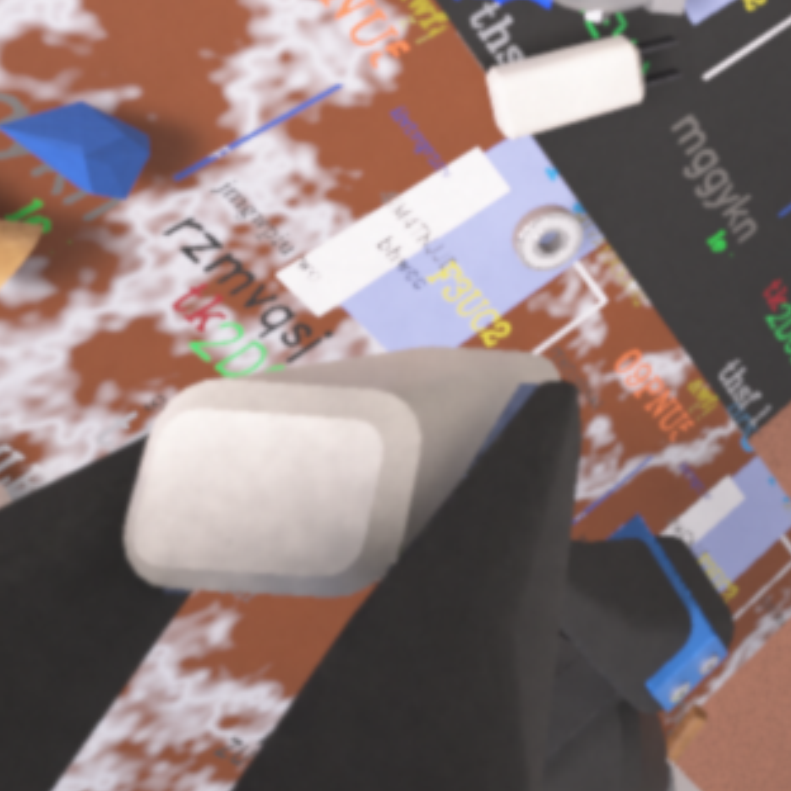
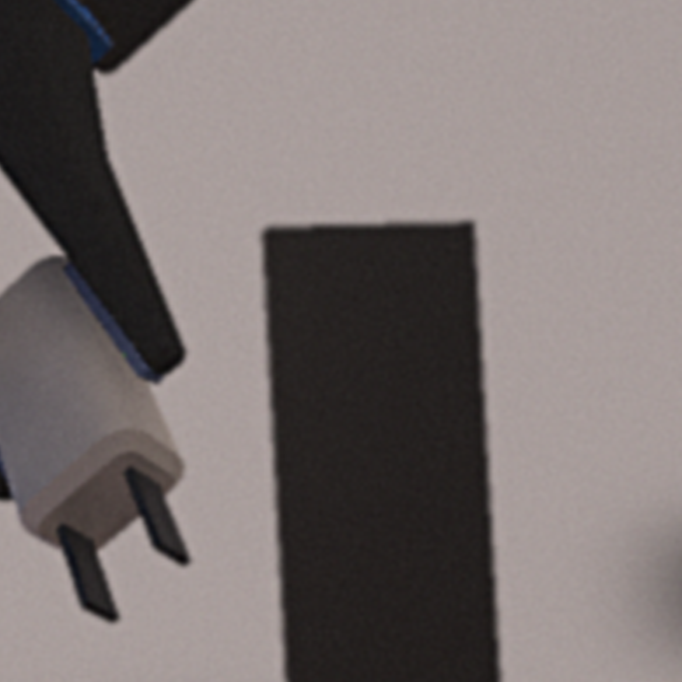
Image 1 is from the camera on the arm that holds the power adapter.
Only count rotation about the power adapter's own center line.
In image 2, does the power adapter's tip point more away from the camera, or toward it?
toward

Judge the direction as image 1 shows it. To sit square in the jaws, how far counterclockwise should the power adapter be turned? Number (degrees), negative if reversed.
4.3
